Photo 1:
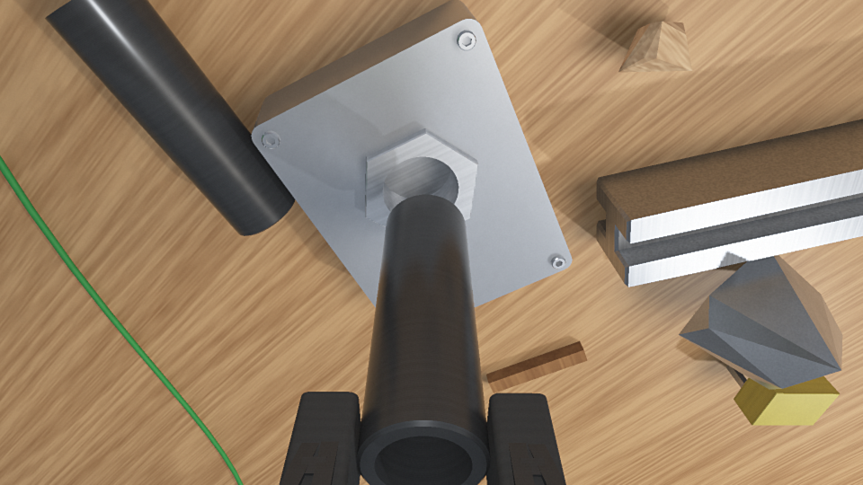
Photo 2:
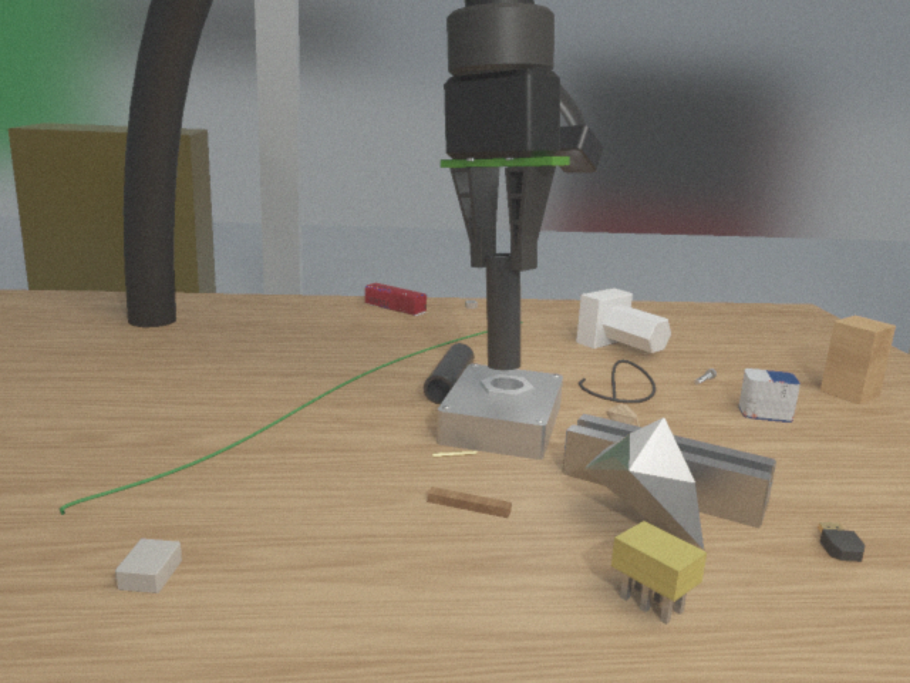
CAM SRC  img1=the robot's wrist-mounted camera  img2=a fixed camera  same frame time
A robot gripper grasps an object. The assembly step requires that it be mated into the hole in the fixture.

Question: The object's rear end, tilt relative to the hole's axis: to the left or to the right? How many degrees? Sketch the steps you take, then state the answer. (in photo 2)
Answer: Leading end at (504, 366)
50 mm back along its center line: (503, 300)
If it were straight, that would be at (508, 301)
The difference has a component of 5.4 px to the left
At about 1.36 px/mm, that's 5.4 / 1.36 = 4.0 mm
Its rear end leans asin(4.0 / 50) = 5° that way, so its leading end points to the right
So: 5° left
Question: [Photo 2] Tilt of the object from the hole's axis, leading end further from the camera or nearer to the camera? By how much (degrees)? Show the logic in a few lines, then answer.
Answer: If it were straight, the object would be seen about 70° from end-on
It's seen about 75° from end-on
Its rear end leans 75 - 70 = 5° further from the camera, so its leading end points nearer to the camera
So: 5° nearer
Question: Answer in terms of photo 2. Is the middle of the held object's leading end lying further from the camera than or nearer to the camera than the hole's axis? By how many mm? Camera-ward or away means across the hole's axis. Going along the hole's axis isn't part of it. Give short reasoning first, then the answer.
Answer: Photo 2: leading end at (504, 366), hole at (507, 383)
Photo 1: leading end at (425, 229), hole at (420, 191)
Let g be the gap along the axis, d the offset away from photo 2's camera, and s the offset to the right in photo 2
s ≈ -2.9 mm
In photo 2 it looks 13.1 mm out along the axis: 0.93 g + 0.36 d = 13.1
In photo 1 it looks 12.2 mm out along the axis: 0.51 g - 0.78 d - 0.36 s = 12.2
Solving: g = 15.7 mm, d = -4.1 mm
So: 4.1 mm nearer
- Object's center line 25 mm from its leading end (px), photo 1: (425, 277)
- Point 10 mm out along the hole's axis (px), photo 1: (424, 206)
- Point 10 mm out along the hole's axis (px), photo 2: (507, 371)
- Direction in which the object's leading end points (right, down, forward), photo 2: [0.03, 0.97, 0.22]
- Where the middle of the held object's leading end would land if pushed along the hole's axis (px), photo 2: (503, 385)
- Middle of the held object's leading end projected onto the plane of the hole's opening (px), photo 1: (420, 204)
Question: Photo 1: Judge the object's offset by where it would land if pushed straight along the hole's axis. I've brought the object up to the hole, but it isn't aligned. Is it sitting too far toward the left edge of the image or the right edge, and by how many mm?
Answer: The left edge, 0.9 mm
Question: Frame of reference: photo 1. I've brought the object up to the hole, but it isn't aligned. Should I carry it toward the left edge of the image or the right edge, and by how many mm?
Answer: The right edge, 0.9 mm
